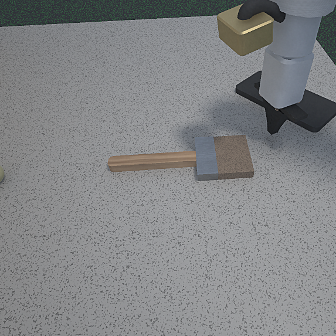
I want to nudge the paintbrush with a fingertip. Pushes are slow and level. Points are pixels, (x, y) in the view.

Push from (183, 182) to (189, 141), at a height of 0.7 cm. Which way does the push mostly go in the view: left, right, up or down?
up

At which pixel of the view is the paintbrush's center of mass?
(199, 158)

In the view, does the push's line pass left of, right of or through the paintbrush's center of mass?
Left of it

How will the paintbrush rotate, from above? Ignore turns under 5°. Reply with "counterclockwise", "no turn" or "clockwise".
clockwise
